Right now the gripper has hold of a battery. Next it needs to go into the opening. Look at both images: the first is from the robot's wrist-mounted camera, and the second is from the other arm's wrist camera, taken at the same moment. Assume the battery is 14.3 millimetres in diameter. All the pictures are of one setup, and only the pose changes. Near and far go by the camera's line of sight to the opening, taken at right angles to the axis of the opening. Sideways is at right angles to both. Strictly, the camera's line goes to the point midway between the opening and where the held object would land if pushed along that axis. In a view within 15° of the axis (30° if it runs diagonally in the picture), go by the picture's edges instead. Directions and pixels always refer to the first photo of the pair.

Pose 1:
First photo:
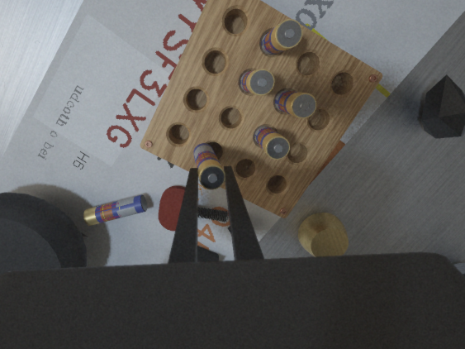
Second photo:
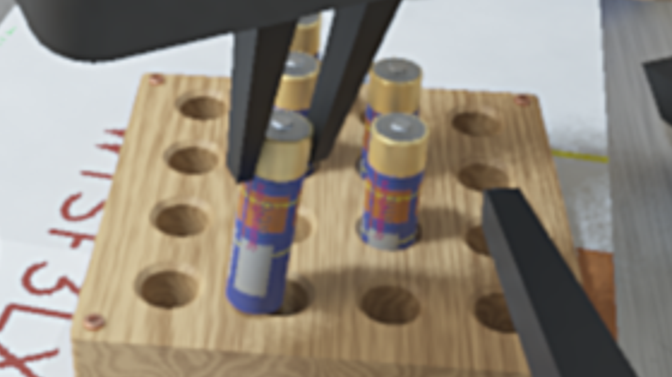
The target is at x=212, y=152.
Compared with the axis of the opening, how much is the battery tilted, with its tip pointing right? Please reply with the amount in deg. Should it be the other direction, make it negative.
-6

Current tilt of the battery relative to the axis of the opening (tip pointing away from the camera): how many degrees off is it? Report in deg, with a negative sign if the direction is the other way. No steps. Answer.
0
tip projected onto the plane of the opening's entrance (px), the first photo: x=203, y=152
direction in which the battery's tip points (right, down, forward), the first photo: [-0.10, -0.27, 0.96]
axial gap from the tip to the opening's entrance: 1.0 mm

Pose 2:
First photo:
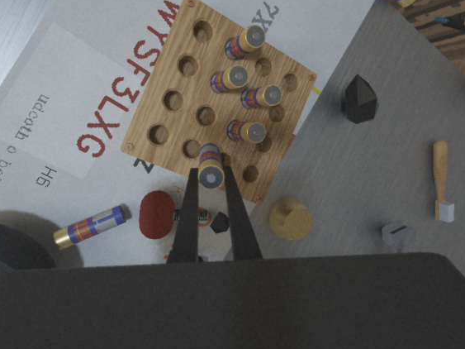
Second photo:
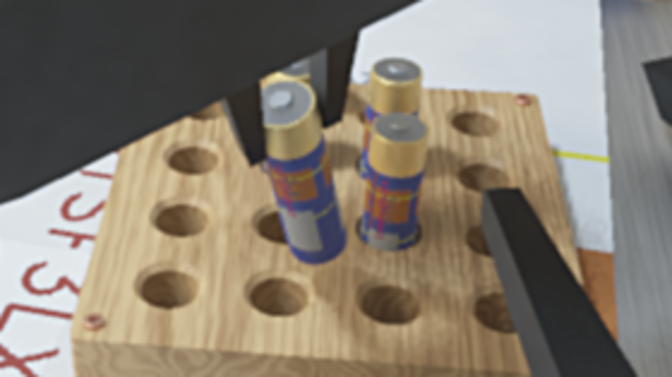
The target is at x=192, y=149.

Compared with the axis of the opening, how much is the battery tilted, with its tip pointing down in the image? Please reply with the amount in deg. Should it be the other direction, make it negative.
-14

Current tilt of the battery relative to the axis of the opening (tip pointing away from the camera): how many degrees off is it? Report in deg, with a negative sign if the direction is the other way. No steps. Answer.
12

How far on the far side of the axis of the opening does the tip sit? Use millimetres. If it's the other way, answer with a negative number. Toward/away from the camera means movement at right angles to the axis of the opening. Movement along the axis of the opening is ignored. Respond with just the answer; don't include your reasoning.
8.7
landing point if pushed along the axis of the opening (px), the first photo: x=204, y=150
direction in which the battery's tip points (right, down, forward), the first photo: [0.01, -0.27, 0.96]
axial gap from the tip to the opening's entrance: 14.7 mm

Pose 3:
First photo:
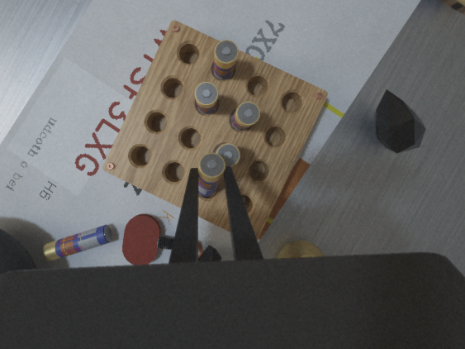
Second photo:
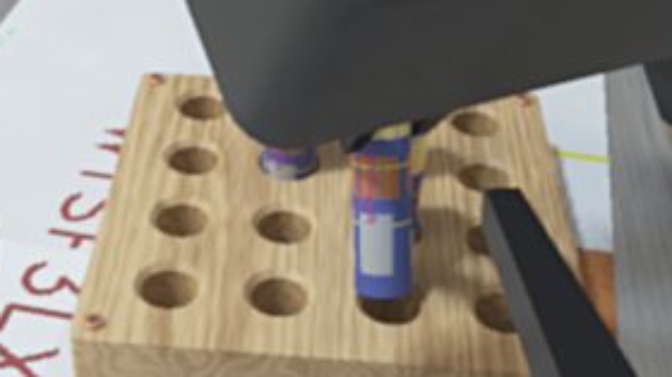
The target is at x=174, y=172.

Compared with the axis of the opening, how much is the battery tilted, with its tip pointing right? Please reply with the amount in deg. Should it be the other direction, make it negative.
-4

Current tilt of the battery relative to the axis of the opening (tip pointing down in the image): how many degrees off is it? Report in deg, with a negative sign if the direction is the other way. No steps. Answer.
21

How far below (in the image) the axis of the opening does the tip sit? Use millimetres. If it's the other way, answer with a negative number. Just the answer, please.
9.9
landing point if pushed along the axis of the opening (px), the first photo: x=206, y=186
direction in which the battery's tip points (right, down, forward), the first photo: [-0.05, 0.35, 0.93]
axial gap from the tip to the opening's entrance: 2.5 mm

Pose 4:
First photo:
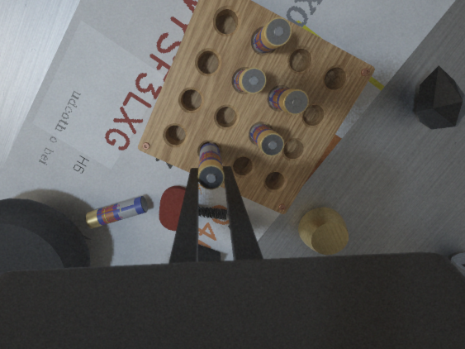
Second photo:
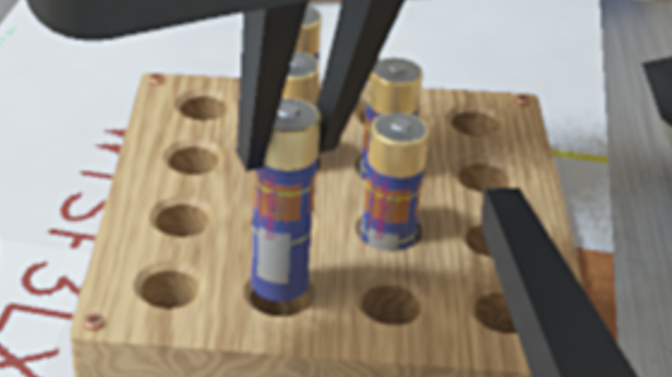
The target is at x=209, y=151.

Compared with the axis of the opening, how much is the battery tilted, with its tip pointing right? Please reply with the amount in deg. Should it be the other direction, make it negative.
0

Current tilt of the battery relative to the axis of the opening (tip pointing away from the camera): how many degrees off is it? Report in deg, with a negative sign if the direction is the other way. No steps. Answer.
0

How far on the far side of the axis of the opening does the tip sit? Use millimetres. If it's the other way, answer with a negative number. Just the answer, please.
0.0
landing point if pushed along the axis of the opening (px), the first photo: x=209, y=151
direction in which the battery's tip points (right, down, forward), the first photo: [0.01, -0.27, 0.96]
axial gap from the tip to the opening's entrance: 3.2 mm
